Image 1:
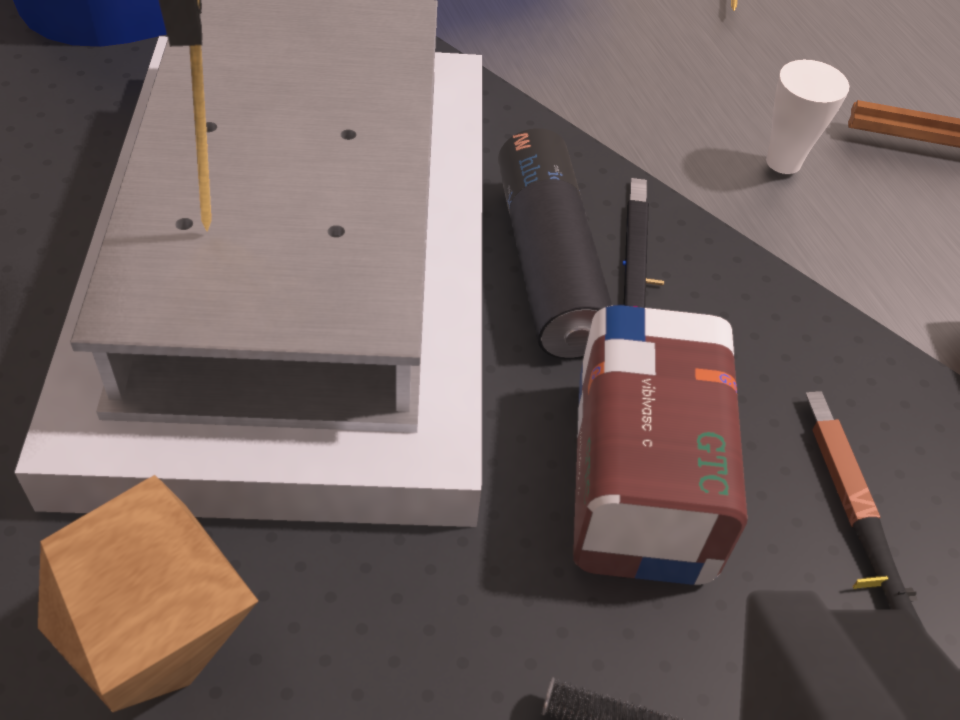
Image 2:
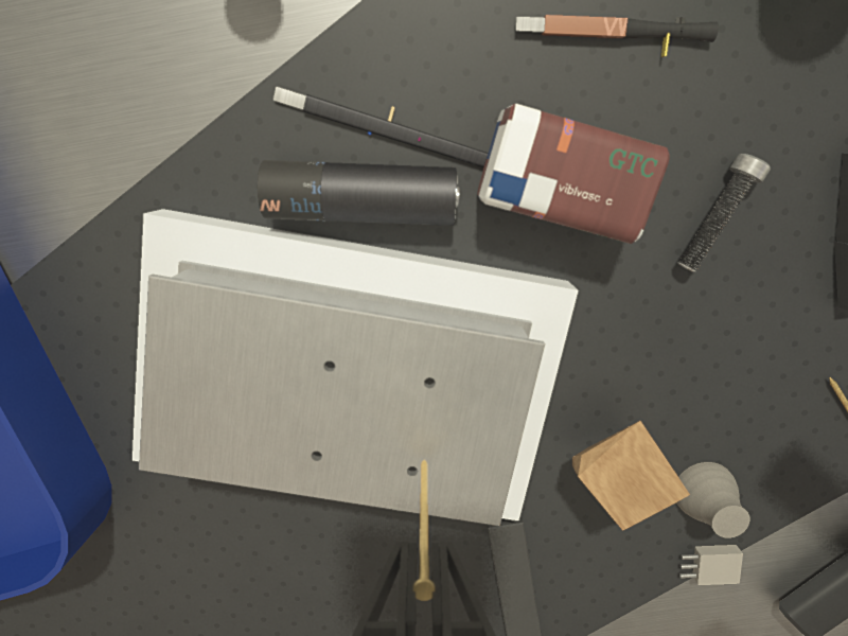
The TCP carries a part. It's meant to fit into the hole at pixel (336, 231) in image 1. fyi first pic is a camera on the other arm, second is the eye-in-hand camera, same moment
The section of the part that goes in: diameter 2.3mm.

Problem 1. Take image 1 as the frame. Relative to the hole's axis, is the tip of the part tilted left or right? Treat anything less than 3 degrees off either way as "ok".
left
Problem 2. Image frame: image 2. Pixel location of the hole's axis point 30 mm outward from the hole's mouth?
[430, 422]
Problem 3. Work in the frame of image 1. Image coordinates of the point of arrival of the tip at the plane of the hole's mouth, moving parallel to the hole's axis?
[207, 235]
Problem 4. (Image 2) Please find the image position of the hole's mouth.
[429, 382]
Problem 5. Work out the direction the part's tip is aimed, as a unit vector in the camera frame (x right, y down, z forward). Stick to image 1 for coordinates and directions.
[-0.15, 0.63, 0.76]
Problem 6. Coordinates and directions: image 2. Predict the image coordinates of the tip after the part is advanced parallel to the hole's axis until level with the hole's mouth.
[424, 458]
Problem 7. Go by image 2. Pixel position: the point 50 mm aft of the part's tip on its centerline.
[424, 539]
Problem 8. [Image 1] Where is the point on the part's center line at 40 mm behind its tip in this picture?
[197, 82]
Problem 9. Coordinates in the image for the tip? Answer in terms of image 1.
[207, 231]
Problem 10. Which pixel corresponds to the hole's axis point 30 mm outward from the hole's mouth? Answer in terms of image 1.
[330, 126]
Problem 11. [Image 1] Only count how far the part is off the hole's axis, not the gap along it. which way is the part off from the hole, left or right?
left
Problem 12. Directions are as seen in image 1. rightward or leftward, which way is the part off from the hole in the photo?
leftward
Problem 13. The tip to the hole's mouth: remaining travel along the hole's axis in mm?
1 mm
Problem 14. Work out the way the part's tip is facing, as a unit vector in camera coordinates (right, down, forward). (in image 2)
[0.00, -0.19, 0.98]
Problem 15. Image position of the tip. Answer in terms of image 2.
[424, 460]
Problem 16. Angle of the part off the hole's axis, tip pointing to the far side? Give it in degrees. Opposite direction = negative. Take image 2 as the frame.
5
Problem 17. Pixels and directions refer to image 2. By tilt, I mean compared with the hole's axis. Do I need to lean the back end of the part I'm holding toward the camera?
No.
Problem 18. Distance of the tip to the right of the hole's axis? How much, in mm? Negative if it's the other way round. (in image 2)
-2
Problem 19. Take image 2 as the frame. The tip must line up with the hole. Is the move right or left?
right
